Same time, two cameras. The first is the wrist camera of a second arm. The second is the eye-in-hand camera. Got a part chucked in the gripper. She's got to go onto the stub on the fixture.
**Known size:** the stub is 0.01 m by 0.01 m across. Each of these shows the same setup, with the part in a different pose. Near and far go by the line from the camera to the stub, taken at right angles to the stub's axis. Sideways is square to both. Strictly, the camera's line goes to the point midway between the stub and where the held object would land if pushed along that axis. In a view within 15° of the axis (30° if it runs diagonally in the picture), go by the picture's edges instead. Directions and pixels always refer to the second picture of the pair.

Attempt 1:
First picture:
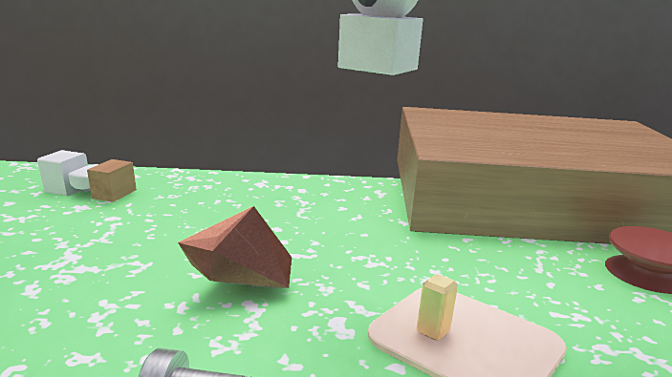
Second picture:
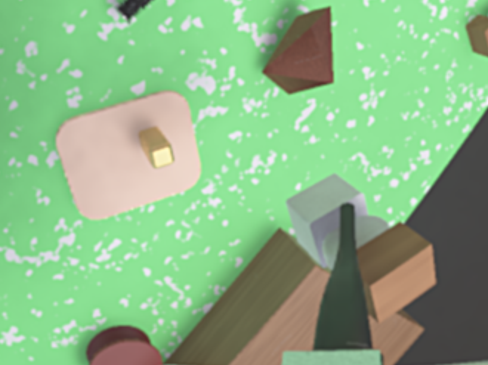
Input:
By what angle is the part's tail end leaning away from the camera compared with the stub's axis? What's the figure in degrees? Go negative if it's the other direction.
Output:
0.0
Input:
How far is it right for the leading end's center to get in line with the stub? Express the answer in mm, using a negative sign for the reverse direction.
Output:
-30
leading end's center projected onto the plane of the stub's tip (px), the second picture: [237, 135]
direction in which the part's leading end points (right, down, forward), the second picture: [-0.56, -0.33, 0.76]

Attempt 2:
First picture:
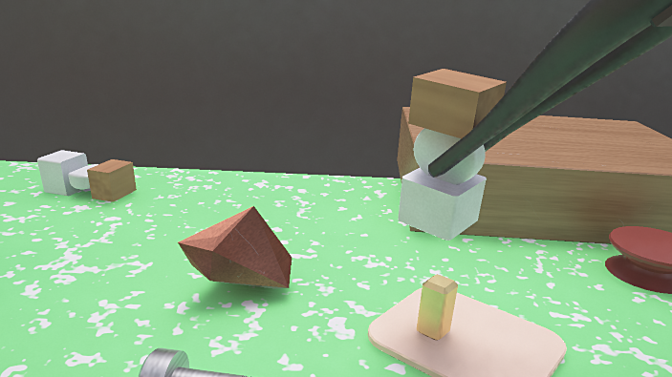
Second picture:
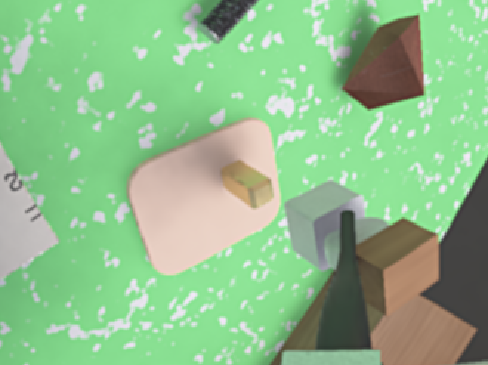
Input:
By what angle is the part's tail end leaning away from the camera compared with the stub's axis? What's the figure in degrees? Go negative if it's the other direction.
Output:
-5.1
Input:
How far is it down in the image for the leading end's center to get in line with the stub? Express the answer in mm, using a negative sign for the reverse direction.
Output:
3
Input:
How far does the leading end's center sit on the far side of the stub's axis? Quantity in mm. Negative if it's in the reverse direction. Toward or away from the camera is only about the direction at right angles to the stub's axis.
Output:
3
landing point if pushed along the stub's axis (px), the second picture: [274, 191]
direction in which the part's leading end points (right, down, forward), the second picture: [-0.65, -0.22, 0.73]

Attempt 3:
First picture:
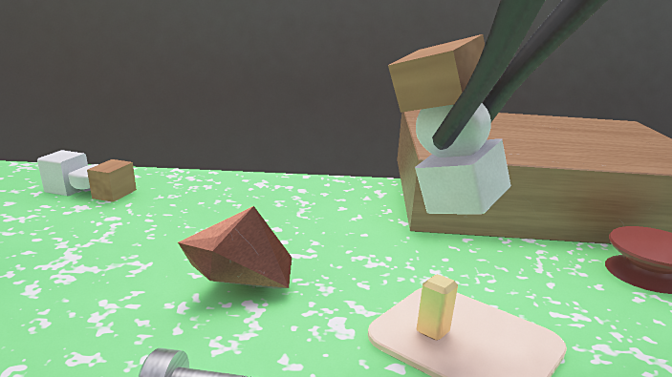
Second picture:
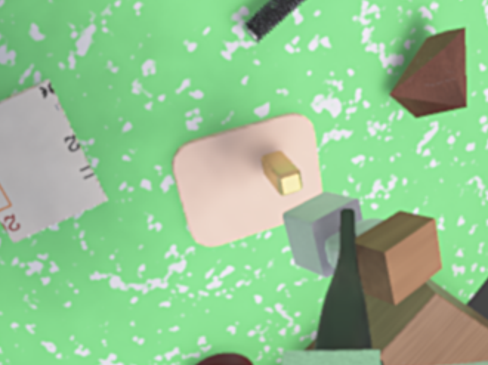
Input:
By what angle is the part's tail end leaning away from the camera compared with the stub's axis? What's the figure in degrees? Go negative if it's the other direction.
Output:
-3.2
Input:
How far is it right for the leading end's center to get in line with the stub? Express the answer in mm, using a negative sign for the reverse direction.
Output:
5
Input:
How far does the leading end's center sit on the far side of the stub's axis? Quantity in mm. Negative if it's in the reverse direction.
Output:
-3
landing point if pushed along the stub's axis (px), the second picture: [278, 187]
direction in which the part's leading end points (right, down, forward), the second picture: [-0.67, -0.04, 0.74]

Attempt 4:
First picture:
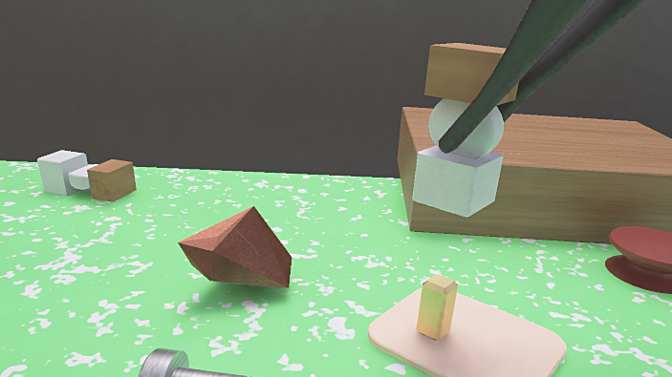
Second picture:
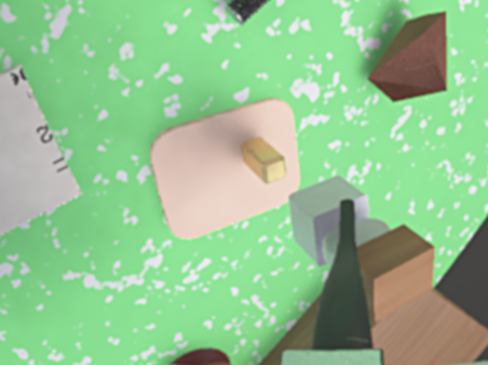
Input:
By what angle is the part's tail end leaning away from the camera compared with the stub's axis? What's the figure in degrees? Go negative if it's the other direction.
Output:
0.0
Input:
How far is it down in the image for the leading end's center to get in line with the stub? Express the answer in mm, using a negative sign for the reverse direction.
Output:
0
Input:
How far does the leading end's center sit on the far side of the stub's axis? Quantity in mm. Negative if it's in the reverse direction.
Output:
0
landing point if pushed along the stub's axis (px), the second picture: [275, 171]
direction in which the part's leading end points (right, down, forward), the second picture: [-0.56, -0.33, 0.76]
